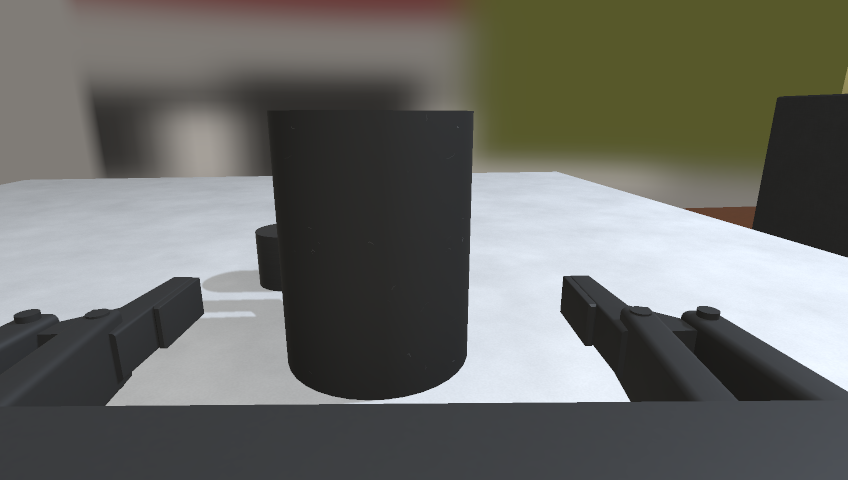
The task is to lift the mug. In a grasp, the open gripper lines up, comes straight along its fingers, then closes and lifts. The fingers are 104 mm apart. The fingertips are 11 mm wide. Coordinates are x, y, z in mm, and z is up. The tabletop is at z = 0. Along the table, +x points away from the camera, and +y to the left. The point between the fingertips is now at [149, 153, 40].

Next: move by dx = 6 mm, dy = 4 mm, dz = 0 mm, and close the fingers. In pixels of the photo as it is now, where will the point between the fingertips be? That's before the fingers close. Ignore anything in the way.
[370, 287]

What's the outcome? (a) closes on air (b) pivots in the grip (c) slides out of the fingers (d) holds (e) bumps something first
a

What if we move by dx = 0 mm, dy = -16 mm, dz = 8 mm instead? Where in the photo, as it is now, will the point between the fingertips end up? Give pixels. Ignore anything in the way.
[439, 268]

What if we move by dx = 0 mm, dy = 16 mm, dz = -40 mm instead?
[333, 412]

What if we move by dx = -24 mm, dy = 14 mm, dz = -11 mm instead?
[318, 373]

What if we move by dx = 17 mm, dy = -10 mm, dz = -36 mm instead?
[419, 373]

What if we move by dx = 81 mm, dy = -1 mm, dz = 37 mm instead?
[399, 145]

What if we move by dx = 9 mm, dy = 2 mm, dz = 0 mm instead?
[377, 283]
